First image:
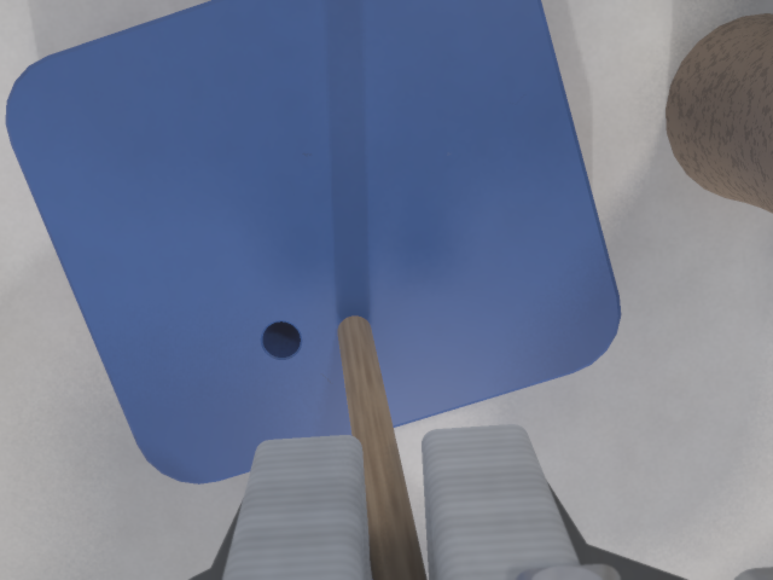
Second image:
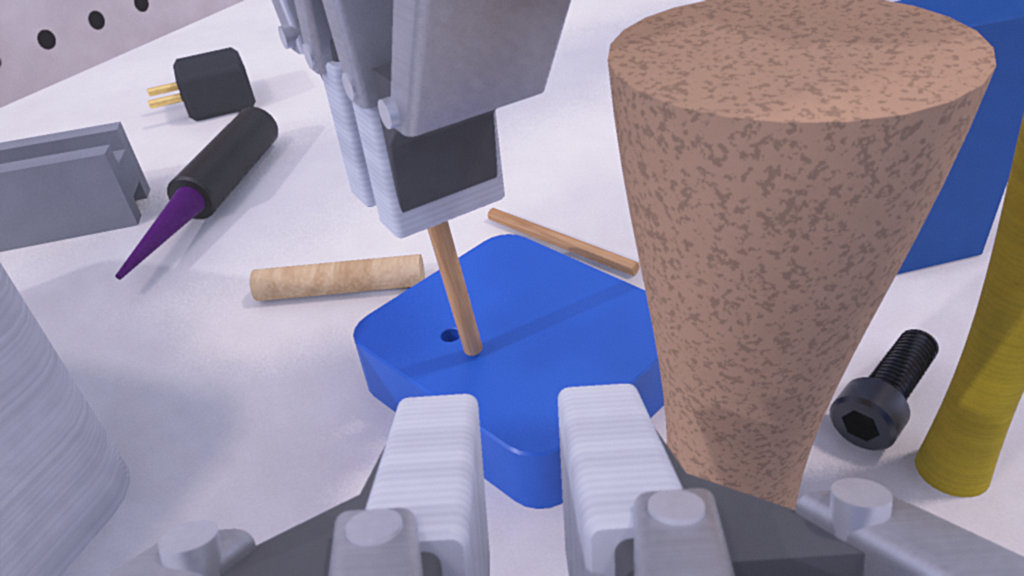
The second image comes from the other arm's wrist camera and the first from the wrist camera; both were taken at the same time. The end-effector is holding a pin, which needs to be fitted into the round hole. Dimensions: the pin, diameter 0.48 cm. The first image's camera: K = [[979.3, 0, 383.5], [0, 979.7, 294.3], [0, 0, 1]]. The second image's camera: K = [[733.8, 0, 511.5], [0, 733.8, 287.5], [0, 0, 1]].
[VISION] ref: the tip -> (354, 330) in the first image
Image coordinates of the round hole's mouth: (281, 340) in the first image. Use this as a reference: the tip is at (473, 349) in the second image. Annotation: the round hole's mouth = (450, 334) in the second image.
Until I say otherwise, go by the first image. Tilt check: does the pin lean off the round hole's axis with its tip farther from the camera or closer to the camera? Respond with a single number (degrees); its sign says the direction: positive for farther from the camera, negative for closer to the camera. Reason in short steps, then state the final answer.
Tip at (354, 330)
50 mm back along its center line: (393, 544)
If it were straight, that would be at (348, 492)
The difference has a component of 48.4 px farther from the camera
At about 9.79 px/mm, that's 48.4 / 9.79 = 4.9 mm
Its rear end leans asin(4.9 / 50) = 6° that way, so its tip points closer to the camera
So: -6
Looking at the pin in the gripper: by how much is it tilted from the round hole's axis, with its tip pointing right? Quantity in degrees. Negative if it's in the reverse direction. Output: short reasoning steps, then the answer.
Tip at (354, 330)
50 mm back along its center line: (393, 544)
If it were straight, that would be at (348, 492)
The difference has a component of 54.0 px right
At about 10.74 px/mm, that's 54.0 / 10.74 = 5.0 mm
Its rear end leans asin(5.0 / 50) = 6° that way, so its tip points left
So: -6
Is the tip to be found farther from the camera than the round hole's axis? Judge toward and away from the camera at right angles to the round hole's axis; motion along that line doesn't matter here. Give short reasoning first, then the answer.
The first image: tip at (354, 330), round hole at (281, 340)
The second image: tip at (473, 349), round hole at (450, 334)
Let g be the gap along the axis, d the offset away from the first image's camera, and s the offset to the right in the first image
s ≈ 10.0 mm
In the first image it looks -4.0 mm out along the axis: 0.32 g + 0.94 d - 0.11 s = -4.0
In the second image it looks -4.8 mm out along the axis: 0.77 g - 0.09 d - 0.63 s = -4.8
Solving: g = 1.5 mm, d = -3.6 mm
So: no
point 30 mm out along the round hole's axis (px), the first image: (259, 421)
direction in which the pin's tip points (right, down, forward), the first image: [-0.10, -0.37, 0.92]
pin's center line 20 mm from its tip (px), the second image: (457, 294)
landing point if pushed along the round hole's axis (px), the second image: (474, 353)
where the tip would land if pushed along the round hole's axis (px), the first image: (354, 327)
